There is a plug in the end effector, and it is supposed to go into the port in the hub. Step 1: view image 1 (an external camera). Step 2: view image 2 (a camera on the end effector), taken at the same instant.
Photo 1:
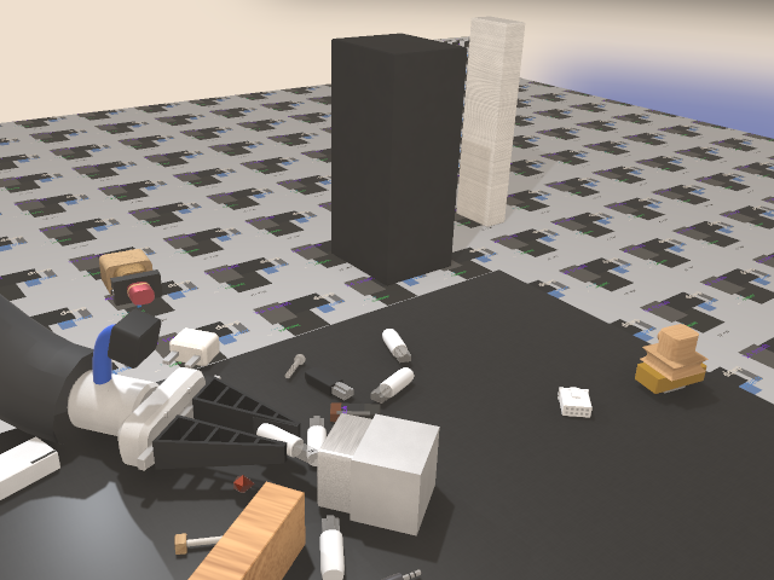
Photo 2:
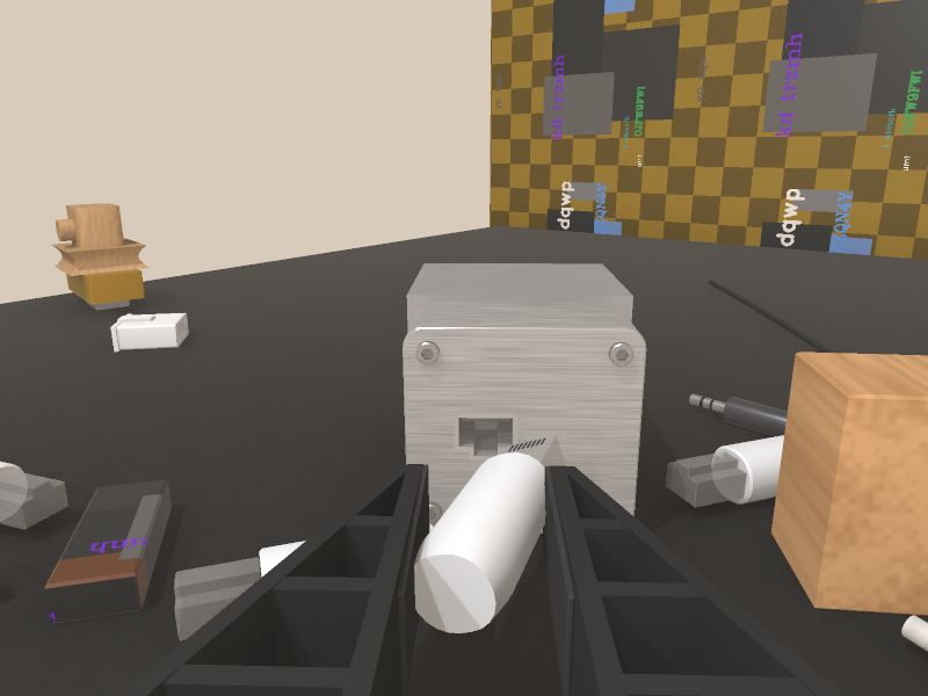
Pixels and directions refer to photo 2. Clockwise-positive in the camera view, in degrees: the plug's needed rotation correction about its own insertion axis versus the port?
21°

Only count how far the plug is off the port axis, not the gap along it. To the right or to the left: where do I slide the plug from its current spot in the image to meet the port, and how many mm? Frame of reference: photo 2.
To the left, 10.1 mm

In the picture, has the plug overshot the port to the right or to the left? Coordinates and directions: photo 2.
It has overshot to the right.

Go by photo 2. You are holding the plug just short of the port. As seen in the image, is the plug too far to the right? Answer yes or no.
Yes

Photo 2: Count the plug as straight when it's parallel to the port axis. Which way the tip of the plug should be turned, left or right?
It should be turned to the left.

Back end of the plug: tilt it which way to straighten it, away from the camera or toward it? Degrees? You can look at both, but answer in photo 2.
Away from the camera, 2°

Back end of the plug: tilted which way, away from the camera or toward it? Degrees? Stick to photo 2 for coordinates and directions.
Toward the camera, 2°
